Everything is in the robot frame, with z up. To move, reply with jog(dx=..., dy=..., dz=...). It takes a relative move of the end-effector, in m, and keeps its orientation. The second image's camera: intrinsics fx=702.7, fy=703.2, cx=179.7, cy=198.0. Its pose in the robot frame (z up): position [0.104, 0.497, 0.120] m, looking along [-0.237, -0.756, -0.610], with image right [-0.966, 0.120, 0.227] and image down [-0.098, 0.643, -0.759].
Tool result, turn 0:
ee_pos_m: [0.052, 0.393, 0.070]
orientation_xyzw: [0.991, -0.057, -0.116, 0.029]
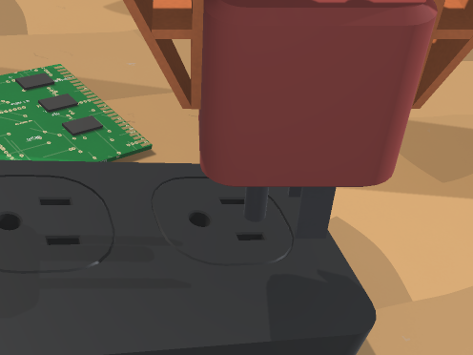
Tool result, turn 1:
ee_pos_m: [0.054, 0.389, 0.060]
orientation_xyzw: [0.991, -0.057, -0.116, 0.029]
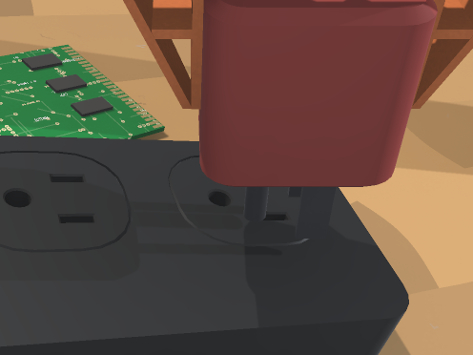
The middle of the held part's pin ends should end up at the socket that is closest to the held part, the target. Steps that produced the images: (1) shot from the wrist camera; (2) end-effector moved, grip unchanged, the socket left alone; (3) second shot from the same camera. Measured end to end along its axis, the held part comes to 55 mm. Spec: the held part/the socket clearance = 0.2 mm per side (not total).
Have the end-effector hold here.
jog(dx=0.000, dy=0.000, dz=0.000)

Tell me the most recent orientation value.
[0.991, -0.057, -0.116, 0.029]

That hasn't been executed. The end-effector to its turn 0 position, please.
jog(dx=-0.002, dy=0.004, dz=0.010)
